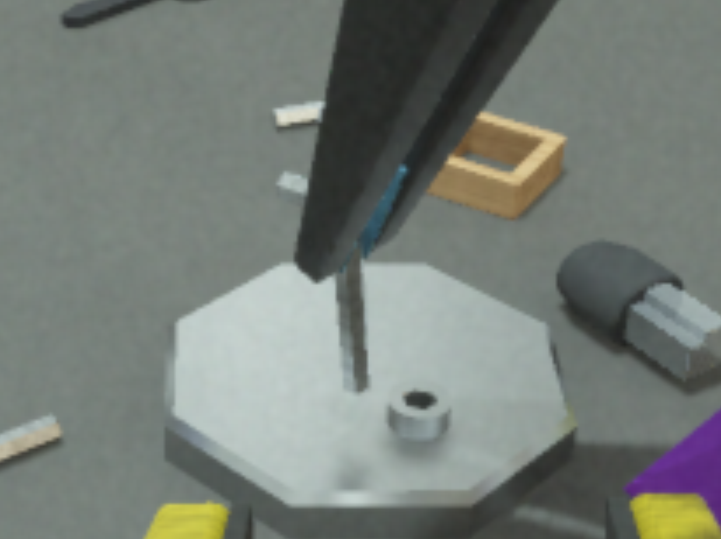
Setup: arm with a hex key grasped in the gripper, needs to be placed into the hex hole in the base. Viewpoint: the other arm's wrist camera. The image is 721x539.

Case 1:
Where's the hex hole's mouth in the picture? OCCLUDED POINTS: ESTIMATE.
(420, 398)
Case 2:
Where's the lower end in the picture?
(357, 386)
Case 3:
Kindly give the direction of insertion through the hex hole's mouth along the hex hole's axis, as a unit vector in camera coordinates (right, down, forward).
[-0.04, 0.80, 0.60]
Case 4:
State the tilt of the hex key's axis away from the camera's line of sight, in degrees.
55°
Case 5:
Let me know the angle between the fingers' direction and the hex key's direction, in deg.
25°
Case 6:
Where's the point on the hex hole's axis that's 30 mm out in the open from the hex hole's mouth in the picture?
(435, 233)
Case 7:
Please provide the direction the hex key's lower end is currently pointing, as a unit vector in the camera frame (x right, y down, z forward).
[0.07, 0.82, 0.57]
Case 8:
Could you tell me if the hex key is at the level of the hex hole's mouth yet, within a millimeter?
No
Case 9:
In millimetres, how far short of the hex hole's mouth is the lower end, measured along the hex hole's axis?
4.3 mm
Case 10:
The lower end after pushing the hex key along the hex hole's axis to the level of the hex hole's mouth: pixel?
(356, 409)
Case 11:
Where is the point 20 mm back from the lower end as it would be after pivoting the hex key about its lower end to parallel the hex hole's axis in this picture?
(365, 276)
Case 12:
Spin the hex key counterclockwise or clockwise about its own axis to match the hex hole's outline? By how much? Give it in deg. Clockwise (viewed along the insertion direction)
Hard to tell from this view: probably between 2° clockwise and 44° counterclockwise. I'd look again from closer, or from another side.
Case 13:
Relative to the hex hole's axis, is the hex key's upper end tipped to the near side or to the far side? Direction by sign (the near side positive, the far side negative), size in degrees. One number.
-1
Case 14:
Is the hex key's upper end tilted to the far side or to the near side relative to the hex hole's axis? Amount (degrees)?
Far side, 1°
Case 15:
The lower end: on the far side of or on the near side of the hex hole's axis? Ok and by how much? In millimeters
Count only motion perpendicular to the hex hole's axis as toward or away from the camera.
Near side, 4.1 mm
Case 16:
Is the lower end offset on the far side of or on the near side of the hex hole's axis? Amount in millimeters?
Near side, 4.1 mm
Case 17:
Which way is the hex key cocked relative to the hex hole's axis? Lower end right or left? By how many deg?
Right, 7°
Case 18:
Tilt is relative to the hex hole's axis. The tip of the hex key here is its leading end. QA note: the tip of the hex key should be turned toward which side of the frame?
Left
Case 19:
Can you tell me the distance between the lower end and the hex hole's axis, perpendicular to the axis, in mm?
10.5 mm
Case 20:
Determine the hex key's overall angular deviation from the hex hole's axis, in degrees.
7°
